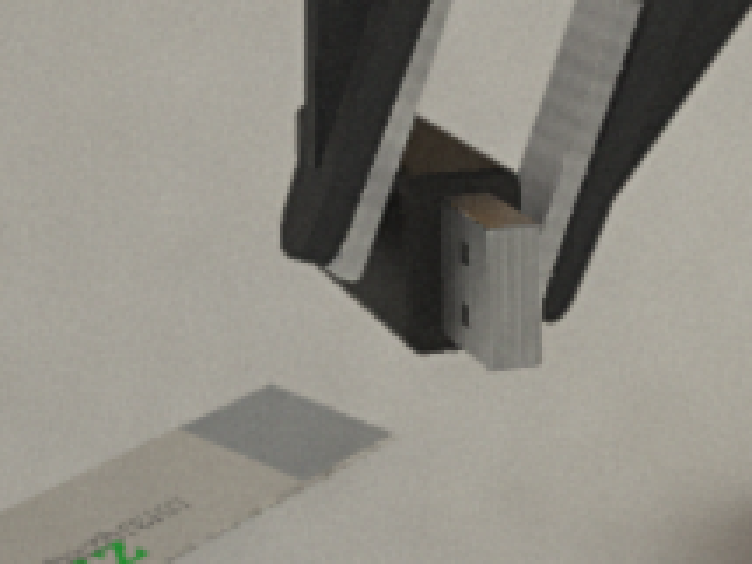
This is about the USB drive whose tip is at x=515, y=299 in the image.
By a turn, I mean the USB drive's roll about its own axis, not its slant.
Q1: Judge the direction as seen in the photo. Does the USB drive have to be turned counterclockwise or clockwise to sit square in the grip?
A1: Clockwise
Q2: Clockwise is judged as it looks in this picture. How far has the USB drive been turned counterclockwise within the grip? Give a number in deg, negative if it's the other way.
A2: 20
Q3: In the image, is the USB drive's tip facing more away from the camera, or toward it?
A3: Toward
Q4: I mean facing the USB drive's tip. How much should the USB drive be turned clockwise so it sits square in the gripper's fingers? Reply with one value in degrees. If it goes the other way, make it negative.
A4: 20
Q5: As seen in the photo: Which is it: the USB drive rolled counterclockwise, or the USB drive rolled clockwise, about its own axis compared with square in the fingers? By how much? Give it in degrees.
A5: Counterclockwise, 20°
